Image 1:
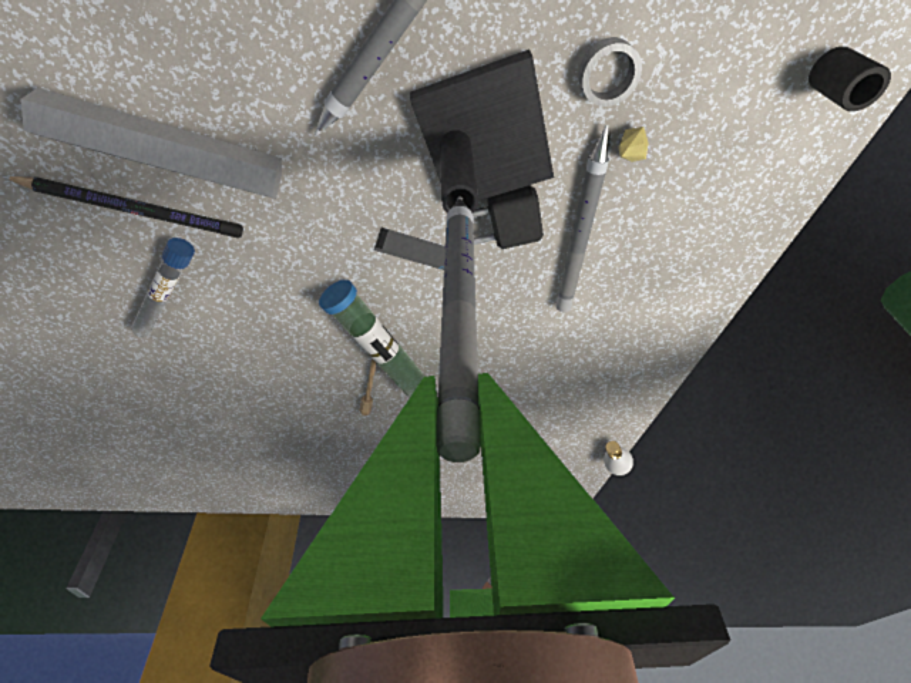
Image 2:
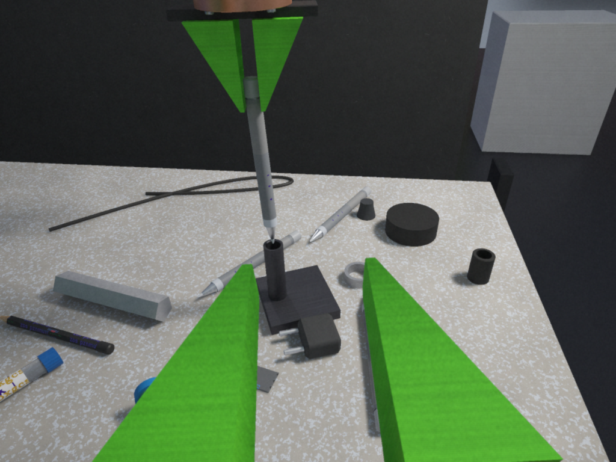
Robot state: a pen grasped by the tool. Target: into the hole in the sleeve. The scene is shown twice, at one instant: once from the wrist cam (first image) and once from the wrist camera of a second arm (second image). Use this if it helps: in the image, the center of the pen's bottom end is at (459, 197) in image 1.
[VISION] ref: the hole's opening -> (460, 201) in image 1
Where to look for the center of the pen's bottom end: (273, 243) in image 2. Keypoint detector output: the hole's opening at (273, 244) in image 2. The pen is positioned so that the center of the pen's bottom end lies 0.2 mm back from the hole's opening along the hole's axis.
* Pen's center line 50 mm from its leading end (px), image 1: (459, 263)
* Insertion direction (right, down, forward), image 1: [-0.04, -0.73, 0.68]
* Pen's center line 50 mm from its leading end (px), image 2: (265, 186)
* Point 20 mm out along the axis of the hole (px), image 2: (271, 223)
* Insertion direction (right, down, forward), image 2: [0.03, 0.82, 0.57]
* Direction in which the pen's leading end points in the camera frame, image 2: [0.07, 0.85, 0.52]
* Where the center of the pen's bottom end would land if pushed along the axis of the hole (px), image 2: (273, 243)
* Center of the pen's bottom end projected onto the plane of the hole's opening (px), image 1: (459, 197)

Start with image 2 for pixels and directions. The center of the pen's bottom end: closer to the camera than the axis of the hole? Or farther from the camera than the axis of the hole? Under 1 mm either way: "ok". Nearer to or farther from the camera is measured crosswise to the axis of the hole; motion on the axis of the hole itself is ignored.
Farther

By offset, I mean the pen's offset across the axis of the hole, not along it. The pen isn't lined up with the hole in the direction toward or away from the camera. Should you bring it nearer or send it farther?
Nearer

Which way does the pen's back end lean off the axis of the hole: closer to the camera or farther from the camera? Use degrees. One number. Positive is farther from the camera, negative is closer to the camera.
+4

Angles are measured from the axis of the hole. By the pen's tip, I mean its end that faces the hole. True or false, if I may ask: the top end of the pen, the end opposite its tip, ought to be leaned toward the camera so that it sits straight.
True
